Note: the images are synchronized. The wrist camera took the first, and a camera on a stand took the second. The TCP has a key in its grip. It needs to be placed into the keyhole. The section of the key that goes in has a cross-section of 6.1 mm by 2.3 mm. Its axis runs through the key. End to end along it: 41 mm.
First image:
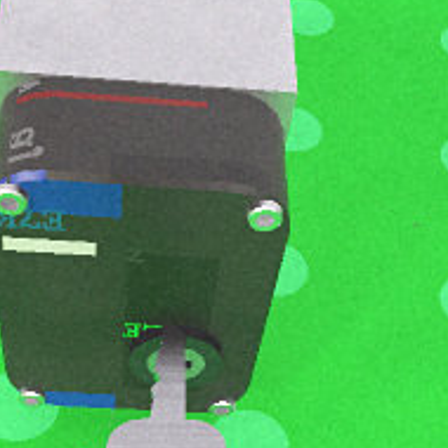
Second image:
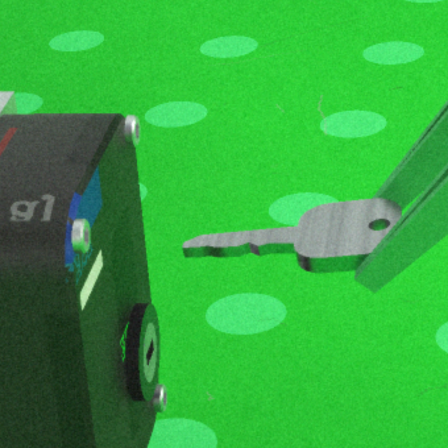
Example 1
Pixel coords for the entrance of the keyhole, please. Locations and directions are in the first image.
x=175, y=363
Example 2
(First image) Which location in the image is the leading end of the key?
x=168, y=328
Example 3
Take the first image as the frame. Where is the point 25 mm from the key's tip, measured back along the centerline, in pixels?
x=166, y=440
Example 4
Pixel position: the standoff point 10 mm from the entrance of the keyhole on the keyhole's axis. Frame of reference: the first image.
x=175, y=404
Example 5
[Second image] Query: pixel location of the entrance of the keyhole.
x=149, y=352
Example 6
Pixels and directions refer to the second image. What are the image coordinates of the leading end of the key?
x=184, y=250
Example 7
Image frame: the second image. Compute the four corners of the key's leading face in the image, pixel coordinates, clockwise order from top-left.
x=183, y=242, x=186, y=252, x=184, y=257, x=182, y=247
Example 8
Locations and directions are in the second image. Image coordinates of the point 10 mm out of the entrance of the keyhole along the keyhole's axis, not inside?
x=199, y=354
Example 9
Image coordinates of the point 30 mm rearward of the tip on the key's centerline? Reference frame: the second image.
x=341, y=235
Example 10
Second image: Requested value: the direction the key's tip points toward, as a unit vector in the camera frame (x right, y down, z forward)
[-0.94, 0.08, 0.32]
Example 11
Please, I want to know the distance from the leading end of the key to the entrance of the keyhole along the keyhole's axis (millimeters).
9.6 mm
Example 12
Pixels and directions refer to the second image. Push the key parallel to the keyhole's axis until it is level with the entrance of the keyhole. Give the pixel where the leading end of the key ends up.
x=134, y=249
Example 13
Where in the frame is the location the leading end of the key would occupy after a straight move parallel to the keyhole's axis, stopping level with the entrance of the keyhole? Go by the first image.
x=169, y=286
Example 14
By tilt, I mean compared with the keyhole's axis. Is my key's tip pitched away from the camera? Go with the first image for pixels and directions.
Yes.
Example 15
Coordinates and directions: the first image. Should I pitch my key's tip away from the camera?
No.
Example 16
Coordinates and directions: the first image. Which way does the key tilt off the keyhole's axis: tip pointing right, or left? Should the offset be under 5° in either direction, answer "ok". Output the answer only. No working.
ok
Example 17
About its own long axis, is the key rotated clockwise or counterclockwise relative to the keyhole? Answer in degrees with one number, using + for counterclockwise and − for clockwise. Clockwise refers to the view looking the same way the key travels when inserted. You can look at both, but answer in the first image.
3.9
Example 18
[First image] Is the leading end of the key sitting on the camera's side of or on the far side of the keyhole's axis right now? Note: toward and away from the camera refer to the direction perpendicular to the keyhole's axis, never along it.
camera's side
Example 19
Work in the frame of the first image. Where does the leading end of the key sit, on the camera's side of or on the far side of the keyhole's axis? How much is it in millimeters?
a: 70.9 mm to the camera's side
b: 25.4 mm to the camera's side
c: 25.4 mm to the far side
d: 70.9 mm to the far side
b
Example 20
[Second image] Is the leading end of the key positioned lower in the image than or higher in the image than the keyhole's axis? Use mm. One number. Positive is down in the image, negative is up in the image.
-20.1
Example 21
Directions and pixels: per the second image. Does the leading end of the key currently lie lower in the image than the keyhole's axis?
no
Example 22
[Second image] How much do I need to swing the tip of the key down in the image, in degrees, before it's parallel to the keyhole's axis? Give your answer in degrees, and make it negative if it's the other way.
-5.8
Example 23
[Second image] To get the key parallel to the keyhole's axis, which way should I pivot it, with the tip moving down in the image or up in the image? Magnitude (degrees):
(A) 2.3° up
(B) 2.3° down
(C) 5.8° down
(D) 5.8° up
D
